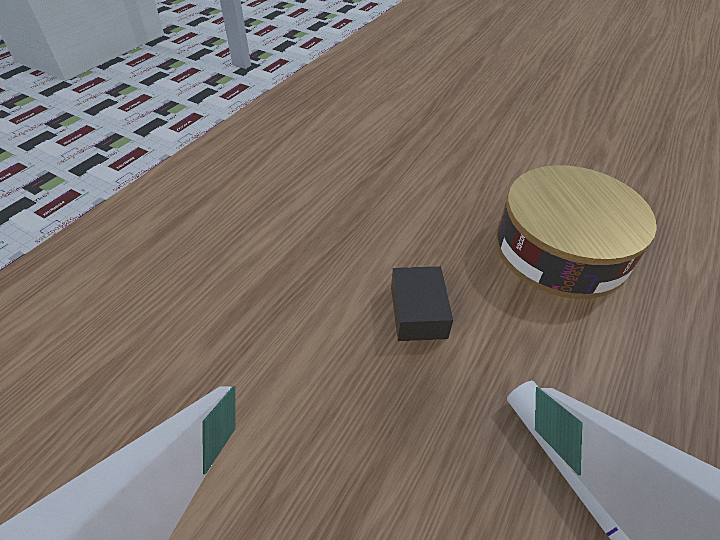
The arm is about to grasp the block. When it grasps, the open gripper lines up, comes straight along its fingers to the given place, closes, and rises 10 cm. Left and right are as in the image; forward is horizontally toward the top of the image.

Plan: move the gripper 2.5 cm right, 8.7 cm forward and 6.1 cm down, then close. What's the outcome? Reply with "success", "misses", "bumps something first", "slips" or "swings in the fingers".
success

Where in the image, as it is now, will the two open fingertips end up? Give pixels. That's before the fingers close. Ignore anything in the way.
(329, 310) and (510, 311)
